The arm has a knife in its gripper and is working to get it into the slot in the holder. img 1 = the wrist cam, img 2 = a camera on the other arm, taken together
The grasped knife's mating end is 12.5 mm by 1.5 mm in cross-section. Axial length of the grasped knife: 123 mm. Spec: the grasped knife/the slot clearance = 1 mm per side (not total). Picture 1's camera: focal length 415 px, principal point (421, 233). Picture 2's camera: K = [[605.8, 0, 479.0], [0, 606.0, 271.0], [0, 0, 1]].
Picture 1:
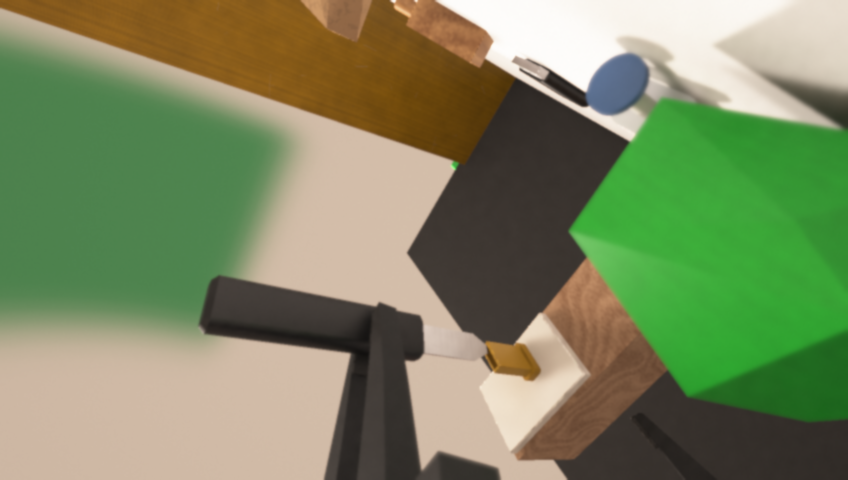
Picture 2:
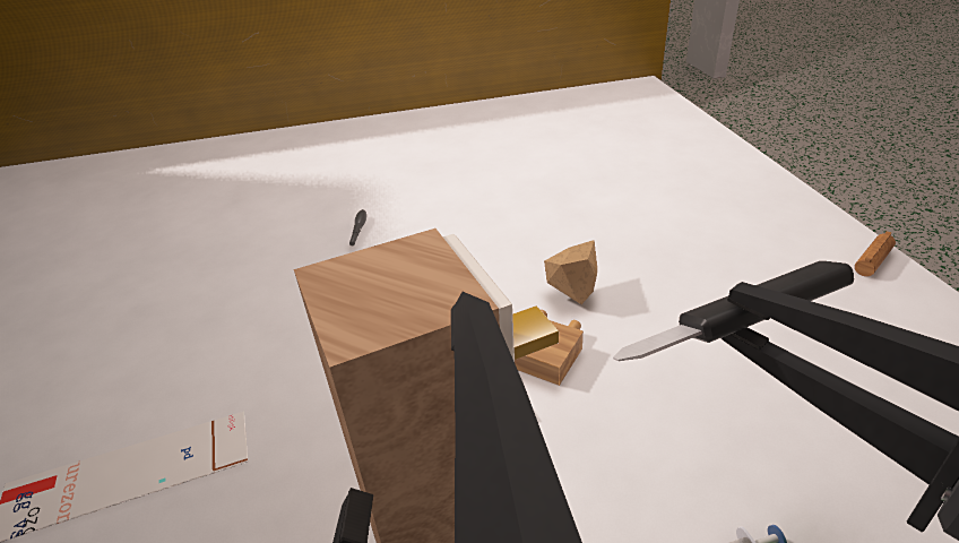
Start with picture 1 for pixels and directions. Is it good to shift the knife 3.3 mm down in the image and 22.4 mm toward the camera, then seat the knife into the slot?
No. That move goes the wrong way. Twist the knife 26° counterclockwise, as seen from its tail end. Move the knife 3.3 mm down in the image and 22.4 mm away from the camera. Then push it straight in.
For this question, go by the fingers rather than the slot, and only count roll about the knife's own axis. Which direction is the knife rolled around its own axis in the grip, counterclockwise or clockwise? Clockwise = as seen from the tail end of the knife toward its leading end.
Clockwise
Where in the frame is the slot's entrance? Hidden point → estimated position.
(490, 356)
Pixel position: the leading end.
(486, 349)
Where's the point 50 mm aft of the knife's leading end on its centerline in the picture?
(395, 334)
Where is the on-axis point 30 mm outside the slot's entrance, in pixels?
(446, 350)
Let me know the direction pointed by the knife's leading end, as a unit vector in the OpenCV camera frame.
[0.83, 0.26, 0.49]
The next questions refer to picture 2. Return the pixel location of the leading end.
(615, 359)
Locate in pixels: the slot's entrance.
(547, 323)
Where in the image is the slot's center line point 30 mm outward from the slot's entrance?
(613, 299)
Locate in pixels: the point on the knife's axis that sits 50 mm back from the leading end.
(713, 320)
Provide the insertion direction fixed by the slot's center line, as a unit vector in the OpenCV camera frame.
[-0.91, 0.29, -0.30]
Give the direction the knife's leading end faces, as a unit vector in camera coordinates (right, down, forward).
[-0.91, 0.28, -0.32]
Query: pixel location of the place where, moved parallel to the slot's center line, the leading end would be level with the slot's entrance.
(565, 379)
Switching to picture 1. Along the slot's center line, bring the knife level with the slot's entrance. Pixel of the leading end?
(520, 354)
